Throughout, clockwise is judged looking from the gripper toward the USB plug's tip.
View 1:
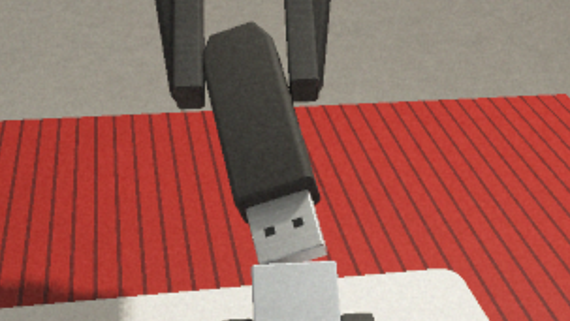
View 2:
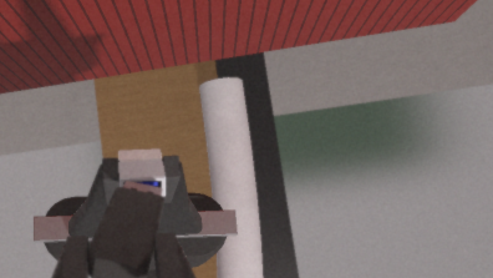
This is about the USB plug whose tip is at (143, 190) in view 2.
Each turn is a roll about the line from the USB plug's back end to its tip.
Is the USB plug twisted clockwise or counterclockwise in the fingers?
Clockwise
